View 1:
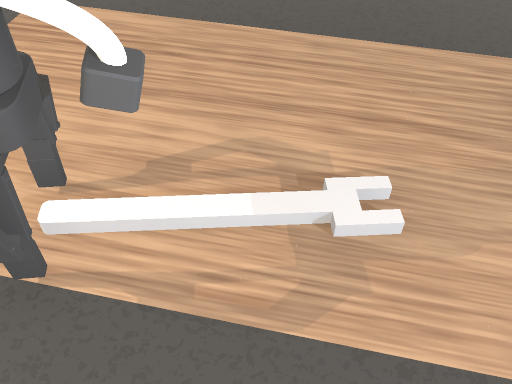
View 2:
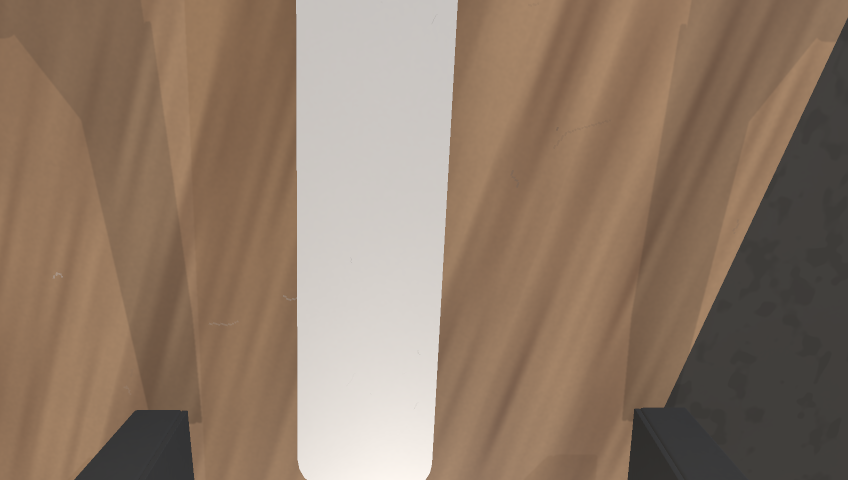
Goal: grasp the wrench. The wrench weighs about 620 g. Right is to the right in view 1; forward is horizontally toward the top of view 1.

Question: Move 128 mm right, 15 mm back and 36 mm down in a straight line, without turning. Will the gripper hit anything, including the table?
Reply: Yes.
